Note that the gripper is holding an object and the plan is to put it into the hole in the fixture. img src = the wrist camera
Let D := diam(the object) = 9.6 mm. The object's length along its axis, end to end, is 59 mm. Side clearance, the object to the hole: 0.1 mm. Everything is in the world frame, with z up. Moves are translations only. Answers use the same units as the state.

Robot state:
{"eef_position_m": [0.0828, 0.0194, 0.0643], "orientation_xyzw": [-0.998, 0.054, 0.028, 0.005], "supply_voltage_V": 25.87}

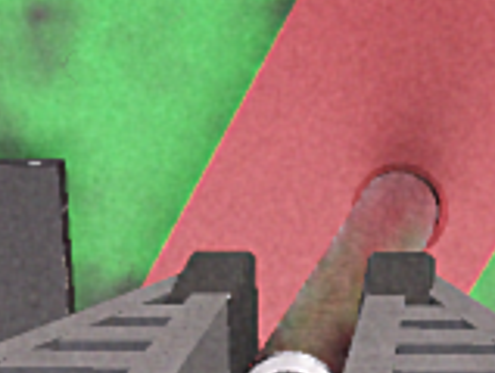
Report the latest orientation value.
[-0.998, 0.054, 0.028, 0.005]

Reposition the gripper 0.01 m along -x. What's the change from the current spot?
[-0.0100, 0.0000, 0.0000]
